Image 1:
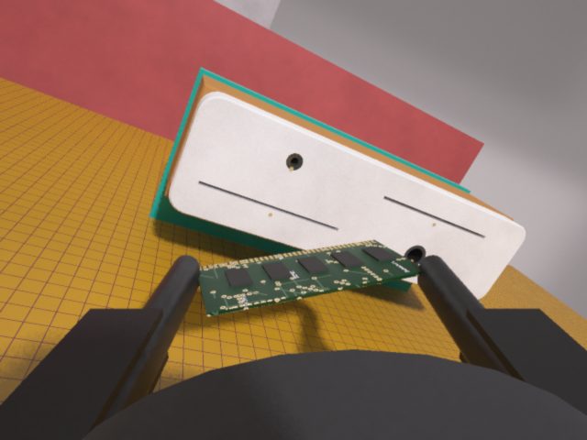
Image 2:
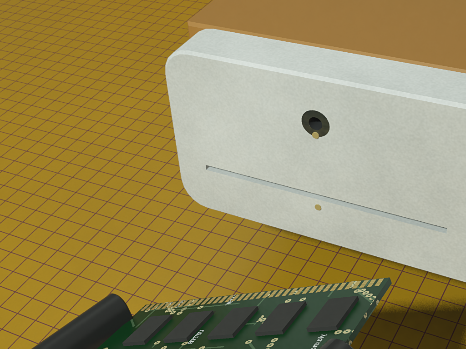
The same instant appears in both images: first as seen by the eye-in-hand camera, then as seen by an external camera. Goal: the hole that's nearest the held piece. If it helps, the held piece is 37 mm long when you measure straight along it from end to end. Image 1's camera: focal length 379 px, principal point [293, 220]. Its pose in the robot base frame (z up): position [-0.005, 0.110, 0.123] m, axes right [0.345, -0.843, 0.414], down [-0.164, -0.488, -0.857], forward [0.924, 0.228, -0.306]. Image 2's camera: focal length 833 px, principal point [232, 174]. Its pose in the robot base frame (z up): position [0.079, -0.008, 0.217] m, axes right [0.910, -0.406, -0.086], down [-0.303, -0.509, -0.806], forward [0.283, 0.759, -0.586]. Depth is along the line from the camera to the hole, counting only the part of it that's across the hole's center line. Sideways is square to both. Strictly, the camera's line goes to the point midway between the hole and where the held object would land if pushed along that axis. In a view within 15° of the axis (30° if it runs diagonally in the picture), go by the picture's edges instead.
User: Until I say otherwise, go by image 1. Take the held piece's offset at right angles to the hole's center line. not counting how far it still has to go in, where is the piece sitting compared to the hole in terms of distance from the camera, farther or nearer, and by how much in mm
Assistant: farther, 3 mm
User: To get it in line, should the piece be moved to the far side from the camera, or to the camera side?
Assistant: To the camera side, 3 mm.
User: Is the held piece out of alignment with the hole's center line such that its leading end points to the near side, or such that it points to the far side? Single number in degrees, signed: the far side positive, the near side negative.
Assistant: 7
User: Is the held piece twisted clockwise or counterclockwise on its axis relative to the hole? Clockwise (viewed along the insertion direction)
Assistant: Counterclockwise
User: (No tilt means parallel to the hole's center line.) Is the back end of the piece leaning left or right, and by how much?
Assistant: Right, 9°
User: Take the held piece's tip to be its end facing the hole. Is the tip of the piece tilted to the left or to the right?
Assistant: The tip is tilted to the left.
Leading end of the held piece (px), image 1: [291, 254]
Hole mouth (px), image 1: [273, 208]
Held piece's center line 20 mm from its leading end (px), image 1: [309, 272]
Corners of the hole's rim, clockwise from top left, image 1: [201, 181], [336, 227], [335, 230], [200, 185]
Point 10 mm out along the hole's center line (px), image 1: [277, 216]
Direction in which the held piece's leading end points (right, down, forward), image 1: [-0.32, -0.25, 0.91]
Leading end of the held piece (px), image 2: [256, 294]
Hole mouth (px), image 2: [317, 196]
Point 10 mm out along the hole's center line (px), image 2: [303, 216]
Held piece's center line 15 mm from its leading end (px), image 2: [229, 324]
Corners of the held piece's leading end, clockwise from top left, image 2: [150, 303], [383, 277], [385, 283], [152, 308]
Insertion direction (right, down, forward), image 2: [0.49, -0.55, 0.68]
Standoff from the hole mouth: 41 mm
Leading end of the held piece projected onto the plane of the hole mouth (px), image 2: [322, 205]
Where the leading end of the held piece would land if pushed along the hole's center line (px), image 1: [273, 213]
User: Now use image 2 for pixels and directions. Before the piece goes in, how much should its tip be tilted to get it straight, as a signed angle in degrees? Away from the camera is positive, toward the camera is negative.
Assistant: -11°
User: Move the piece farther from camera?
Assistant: No
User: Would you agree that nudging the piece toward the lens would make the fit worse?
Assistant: No
